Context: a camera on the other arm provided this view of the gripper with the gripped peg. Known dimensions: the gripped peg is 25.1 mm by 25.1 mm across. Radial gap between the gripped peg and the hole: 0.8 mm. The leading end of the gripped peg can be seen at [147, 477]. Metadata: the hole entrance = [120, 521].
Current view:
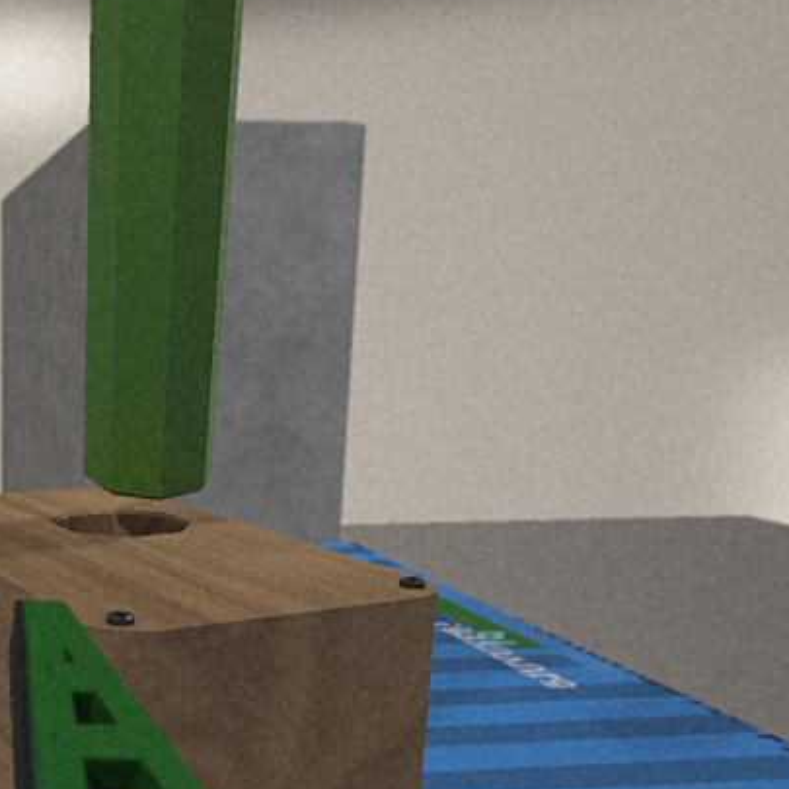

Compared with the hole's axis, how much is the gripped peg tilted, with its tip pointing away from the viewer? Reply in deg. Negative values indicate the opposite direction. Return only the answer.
13
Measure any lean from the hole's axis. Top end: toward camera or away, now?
toward
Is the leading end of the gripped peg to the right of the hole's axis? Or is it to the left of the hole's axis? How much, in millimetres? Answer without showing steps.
right, 5.4 mm
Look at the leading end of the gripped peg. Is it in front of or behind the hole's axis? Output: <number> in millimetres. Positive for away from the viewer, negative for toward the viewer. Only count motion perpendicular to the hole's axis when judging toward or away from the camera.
1.1
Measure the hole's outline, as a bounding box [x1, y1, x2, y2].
[56, 509, 186, 535]
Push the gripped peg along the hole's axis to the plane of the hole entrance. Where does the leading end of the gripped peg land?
[146, 521]
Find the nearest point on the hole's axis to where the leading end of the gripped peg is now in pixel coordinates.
[121, 477]
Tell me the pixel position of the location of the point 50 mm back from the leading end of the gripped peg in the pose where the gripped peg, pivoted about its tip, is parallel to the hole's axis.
[154, 234]
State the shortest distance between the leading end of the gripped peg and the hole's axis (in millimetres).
5.5 mm
